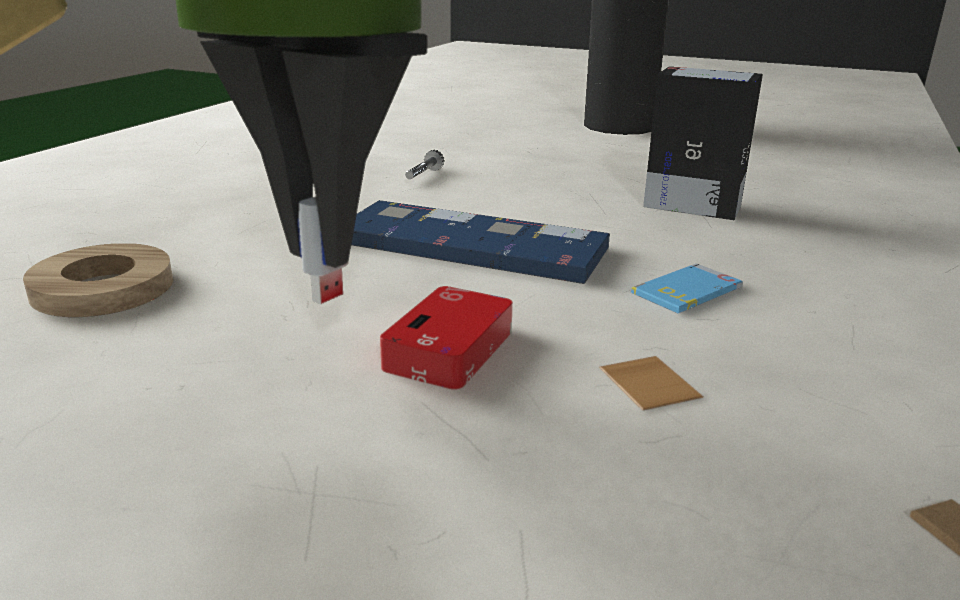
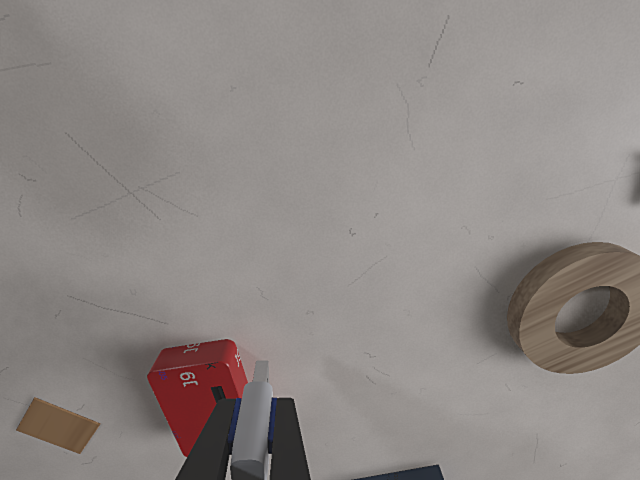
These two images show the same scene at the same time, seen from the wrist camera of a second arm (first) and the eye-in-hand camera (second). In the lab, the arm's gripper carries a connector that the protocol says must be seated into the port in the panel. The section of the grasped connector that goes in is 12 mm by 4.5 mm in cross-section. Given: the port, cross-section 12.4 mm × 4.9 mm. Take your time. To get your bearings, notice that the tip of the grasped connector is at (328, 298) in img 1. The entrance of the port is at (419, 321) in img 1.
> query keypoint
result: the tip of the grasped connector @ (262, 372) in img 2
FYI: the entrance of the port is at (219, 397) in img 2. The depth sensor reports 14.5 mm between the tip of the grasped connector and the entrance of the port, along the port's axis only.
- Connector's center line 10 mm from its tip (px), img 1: (326, 273)
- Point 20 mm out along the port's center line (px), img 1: (418, 274)
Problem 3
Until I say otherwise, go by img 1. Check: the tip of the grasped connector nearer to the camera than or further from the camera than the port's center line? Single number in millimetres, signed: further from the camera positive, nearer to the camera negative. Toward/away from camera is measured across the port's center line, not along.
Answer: -5.6
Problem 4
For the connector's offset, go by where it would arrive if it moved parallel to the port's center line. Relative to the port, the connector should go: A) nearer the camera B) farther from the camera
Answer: B
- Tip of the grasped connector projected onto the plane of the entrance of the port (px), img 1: (330, 332)
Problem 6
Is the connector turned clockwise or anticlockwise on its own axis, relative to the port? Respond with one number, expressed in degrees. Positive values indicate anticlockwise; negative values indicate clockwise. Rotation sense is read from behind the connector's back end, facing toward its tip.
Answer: -11
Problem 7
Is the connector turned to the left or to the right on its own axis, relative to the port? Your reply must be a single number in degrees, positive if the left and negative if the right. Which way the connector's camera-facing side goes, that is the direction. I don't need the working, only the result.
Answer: 11
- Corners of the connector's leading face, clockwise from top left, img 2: (255, 360), (268, 360), (269, 384), (257, 384)
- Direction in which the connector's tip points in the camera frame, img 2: [-0.06, -0.43, 0.90]
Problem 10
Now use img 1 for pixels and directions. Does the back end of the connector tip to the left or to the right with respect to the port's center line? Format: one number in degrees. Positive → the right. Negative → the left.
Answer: 1
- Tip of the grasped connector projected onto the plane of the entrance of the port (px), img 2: (267, 346)
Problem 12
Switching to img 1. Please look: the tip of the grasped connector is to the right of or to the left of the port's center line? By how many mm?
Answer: Left, 34.0 mm
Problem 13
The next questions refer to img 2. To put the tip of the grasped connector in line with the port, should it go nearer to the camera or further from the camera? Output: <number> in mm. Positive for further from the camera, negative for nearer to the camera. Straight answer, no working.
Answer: 31.4
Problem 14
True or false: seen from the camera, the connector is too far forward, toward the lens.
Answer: True
